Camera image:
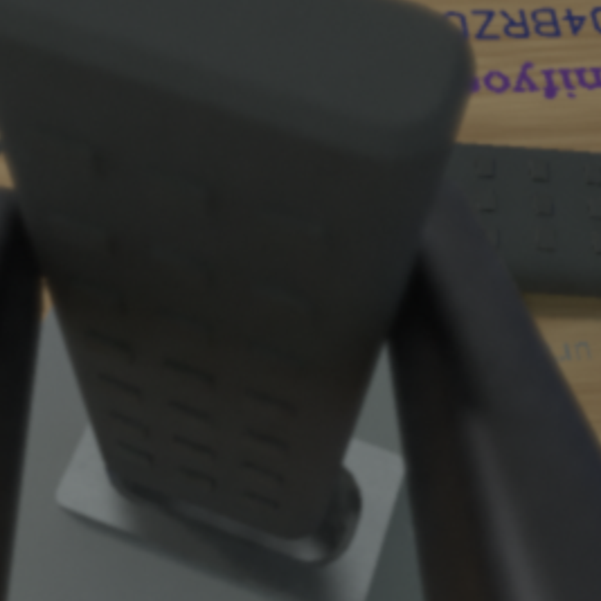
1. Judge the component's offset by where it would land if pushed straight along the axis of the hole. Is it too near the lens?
No
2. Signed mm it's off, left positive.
2.6 mm
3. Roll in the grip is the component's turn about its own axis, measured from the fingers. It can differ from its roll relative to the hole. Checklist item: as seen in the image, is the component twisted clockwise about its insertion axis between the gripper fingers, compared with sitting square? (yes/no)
Yes
